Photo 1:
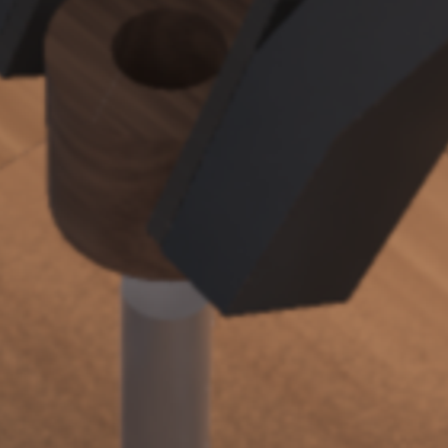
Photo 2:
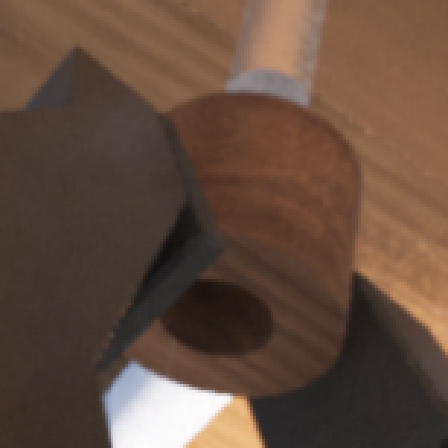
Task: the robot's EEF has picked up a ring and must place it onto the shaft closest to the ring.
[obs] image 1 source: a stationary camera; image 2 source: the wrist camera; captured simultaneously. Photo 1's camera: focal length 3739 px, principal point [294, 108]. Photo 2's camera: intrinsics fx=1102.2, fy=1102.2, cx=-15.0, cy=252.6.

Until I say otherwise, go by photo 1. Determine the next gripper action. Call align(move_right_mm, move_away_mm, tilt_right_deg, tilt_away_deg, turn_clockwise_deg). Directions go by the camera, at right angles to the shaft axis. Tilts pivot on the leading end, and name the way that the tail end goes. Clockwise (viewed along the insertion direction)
align(0.2, -0.1, 0, 0, 0)
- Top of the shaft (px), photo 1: [167, 284]
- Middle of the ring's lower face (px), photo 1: [167, 194]
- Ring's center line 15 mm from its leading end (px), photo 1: [169, 71]
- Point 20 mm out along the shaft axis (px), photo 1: [170, 126]
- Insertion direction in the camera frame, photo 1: [-0.04, 0.69, 0.72]
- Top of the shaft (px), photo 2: [265, 102]
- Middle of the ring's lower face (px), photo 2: [246, 177]
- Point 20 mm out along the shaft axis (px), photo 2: [234, 243]
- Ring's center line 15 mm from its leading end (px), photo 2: [220, 296]
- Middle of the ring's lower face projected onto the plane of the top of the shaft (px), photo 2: [263, 101]
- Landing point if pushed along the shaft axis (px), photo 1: [165, 283]

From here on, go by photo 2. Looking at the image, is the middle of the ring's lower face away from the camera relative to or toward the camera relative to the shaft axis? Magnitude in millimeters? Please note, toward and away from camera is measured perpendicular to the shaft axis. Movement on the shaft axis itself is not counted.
0 mm

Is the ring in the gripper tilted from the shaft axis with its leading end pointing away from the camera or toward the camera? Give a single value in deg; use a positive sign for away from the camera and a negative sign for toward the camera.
0
